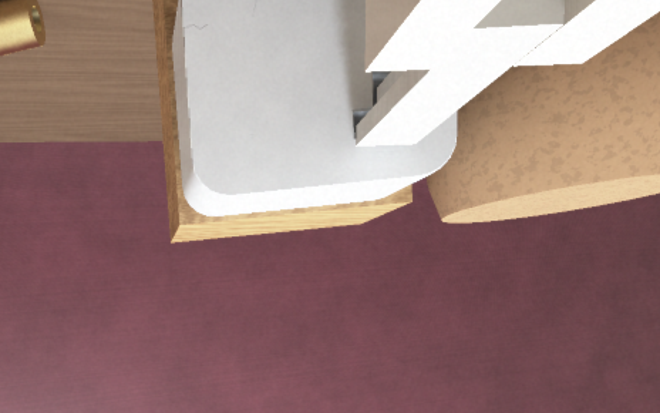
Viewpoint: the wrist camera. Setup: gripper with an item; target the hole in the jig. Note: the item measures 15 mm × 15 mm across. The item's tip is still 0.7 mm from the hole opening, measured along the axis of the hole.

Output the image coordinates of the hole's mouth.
(385, 101)
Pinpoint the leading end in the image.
(385, 116)
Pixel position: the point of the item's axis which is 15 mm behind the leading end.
(413, 87)
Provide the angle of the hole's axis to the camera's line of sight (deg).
30
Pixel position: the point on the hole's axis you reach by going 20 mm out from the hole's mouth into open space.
(427, 65)
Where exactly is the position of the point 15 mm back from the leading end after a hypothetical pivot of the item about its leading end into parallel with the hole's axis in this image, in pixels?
(415, 92)
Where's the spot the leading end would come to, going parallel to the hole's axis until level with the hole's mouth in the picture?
(384, 117)
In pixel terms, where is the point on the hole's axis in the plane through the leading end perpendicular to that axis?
(386, 100)
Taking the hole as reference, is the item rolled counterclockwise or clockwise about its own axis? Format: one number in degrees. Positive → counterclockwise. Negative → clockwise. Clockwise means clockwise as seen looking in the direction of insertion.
-4
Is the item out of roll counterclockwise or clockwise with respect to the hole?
Clockwise
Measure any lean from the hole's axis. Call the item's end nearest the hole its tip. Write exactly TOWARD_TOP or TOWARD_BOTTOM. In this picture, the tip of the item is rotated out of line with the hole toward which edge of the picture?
TOWARD_BOTTOM
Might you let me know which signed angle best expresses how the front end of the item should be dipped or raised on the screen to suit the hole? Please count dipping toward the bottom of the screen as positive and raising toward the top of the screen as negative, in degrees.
-4°
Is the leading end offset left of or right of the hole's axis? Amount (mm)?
0.1 mm left
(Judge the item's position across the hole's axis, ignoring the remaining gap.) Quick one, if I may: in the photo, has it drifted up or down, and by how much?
Down, 4.0 mm
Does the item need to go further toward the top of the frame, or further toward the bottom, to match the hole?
Further toward the top
